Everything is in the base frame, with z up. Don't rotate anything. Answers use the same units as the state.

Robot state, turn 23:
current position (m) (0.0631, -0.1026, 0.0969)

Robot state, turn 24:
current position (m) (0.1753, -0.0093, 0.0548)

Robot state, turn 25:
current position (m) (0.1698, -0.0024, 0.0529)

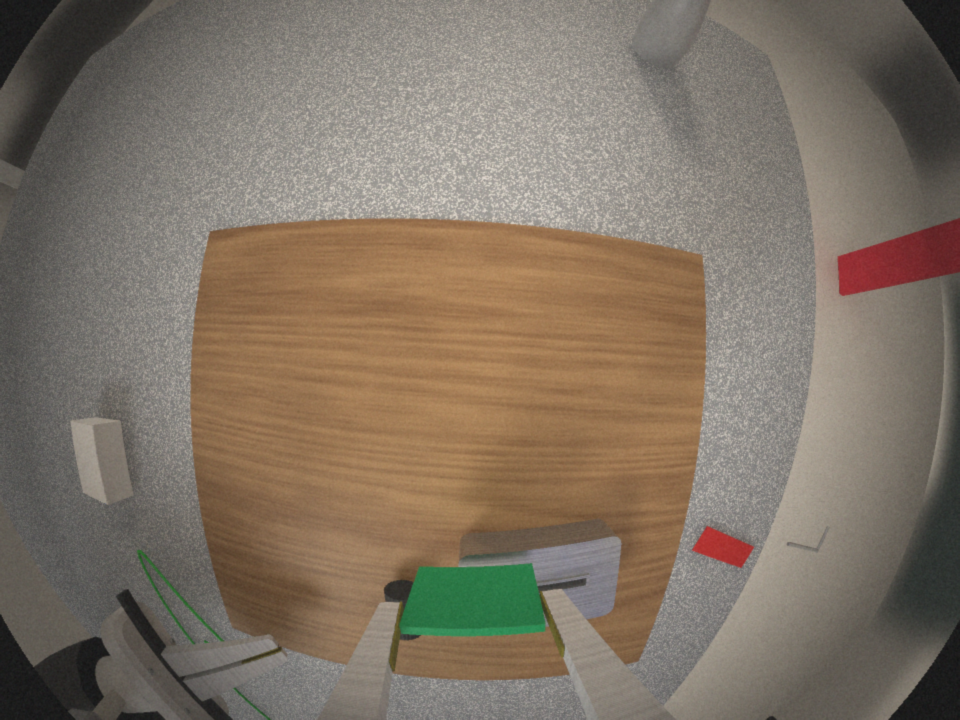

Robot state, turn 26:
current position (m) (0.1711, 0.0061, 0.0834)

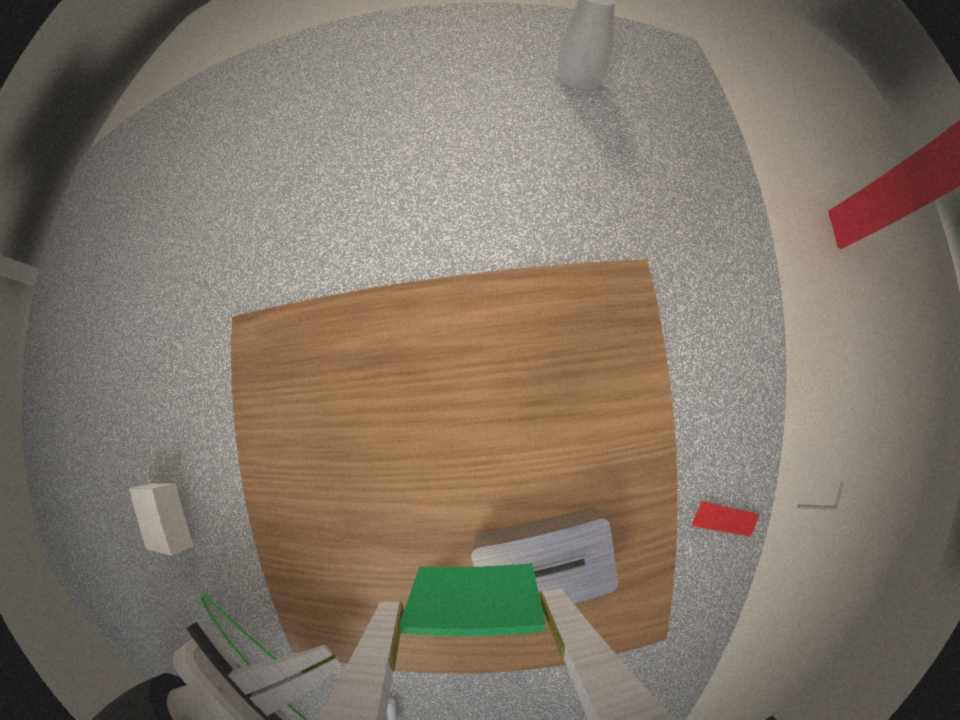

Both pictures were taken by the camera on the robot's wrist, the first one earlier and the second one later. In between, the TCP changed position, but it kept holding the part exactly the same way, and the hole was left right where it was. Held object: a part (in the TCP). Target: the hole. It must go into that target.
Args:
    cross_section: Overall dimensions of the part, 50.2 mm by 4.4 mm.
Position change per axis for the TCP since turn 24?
(-0.0042, 0.0154, 0.0286)
